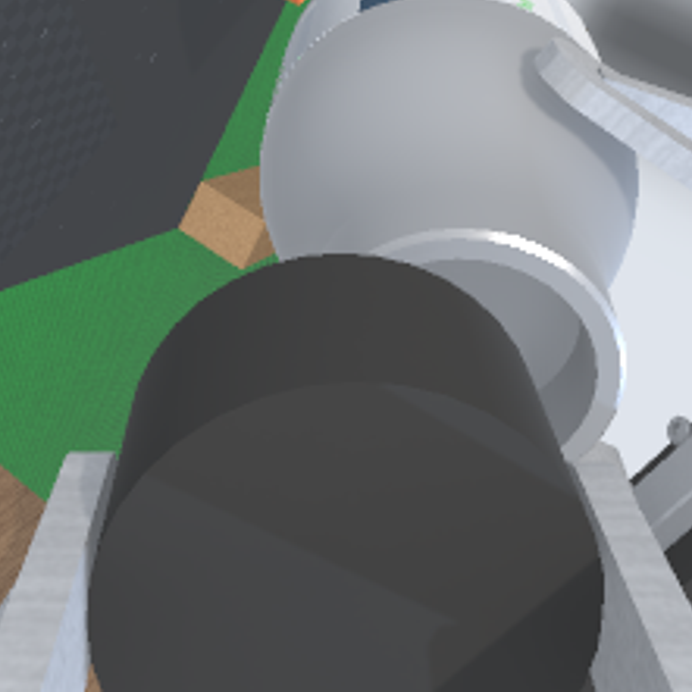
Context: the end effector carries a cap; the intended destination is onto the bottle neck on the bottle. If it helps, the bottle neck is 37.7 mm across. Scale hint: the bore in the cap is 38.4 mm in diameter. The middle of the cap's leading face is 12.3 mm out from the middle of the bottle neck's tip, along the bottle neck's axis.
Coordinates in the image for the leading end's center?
(335, 443)
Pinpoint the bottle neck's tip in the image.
(461, 374)
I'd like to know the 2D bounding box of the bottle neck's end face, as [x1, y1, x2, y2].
[306, 238, 620, 497]
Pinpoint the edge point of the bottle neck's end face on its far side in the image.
(458, 497)
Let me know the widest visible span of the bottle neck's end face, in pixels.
315 px
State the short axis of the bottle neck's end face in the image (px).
258 px
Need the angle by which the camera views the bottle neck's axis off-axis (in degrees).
41°
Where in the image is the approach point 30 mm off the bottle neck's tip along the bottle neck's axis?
(482, 622)
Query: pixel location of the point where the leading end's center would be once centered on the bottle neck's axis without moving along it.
(468, 459)
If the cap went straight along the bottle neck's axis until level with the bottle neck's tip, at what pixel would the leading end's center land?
(342, 360)
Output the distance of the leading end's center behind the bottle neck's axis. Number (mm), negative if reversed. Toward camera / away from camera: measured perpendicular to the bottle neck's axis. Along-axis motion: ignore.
-1.4
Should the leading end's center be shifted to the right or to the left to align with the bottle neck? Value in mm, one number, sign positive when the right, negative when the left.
13.8
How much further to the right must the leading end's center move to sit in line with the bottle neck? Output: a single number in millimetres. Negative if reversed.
13.8
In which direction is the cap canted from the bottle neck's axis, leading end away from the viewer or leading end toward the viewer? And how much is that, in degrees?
Away, 7°
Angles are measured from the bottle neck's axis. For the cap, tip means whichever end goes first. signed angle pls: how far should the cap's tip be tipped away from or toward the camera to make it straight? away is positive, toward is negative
-7°
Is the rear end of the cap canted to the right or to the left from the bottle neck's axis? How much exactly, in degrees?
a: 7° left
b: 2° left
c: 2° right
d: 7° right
d
